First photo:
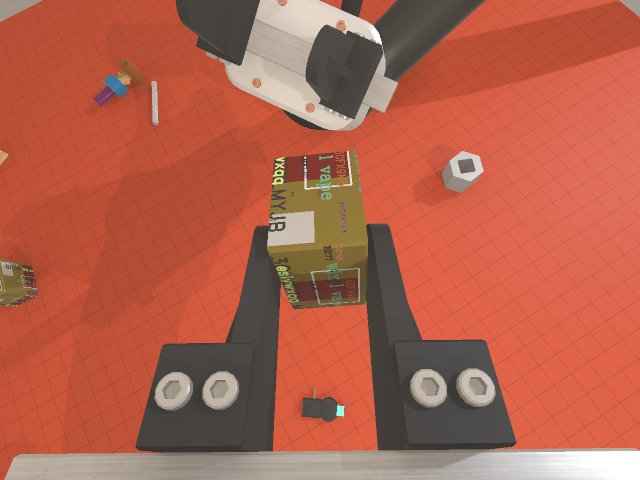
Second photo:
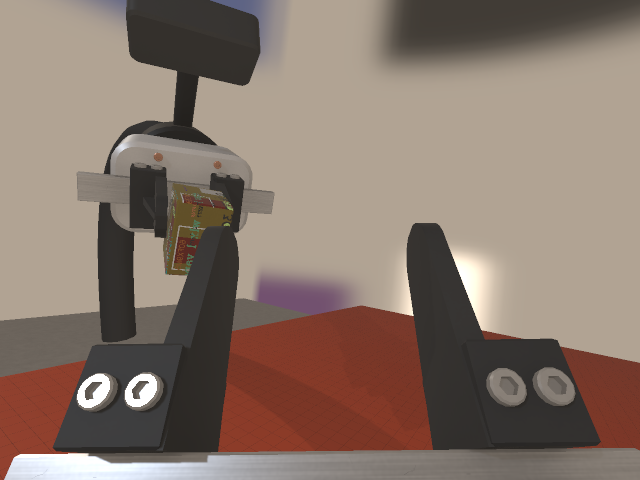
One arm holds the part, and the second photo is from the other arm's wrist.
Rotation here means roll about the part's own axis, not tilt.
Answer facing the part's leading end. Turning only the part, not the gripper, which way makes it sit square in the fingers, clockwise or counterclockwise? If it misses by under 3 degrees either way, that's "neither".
counterclockwise
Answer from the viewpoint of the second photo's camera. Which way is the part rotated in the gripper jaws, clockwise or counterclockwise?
clockwise
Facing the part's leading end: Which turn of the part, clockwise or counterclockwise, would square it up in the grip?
counterclockwise
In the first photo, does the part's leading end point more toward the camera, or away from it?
away
